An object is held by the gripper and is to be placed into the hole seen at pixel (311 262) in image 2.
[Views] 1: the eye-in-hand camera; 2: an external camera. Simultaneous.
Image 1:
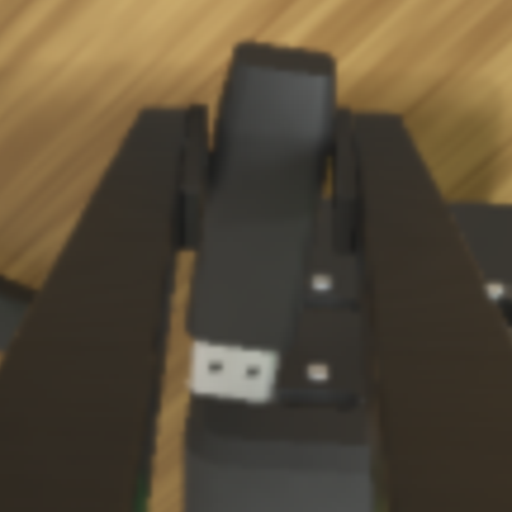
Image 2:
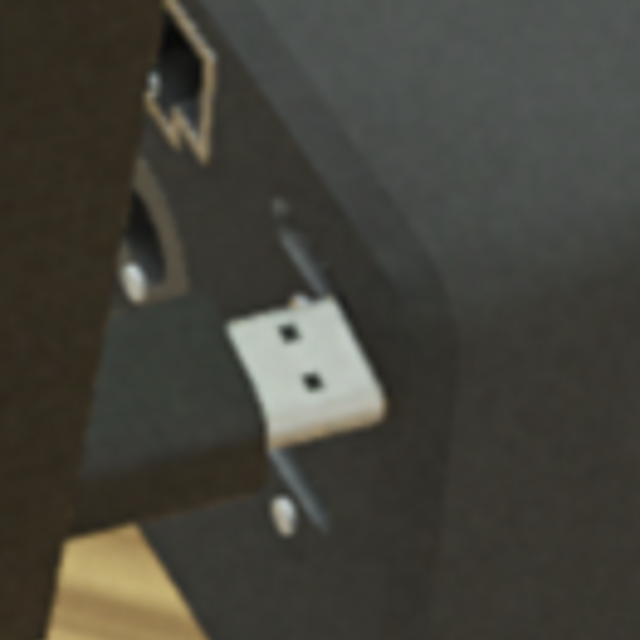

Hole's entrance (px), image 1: (316, 398)
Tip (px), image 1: (229, 391)
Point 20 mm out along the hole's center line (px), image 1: (324, 221)
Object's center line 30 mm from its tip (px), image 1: (276, 113)
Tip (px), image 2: (358, 358)
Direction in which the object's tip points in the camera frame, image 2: [0.96, -0.21, 0.19]
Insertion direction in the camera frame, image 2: [0.92, -0.27, 0.30]
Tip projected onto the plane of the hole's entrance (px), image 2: (387, 347)
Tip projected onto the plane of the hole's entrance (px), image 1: (229, 406)
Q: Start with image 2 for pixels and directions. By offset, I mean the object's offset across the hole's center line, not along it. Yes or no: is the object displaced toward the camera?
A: Yes
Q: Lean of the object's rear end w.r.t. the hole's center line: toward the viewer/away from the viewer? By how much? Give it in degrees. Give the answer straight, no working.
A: Away, 6°
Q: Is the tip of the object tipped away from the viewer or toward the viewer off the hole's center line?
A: Toward
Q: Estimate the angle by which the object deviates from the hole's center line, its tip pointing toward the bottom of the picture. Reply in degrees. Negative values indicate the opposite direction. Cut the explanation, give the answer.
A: +5
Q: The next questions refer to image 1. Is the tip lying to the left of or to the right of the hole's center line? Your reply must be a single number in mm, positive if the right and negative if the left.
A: -8.6
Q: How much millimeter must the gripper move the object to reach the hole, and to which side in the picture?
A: 8.6 mm to the right
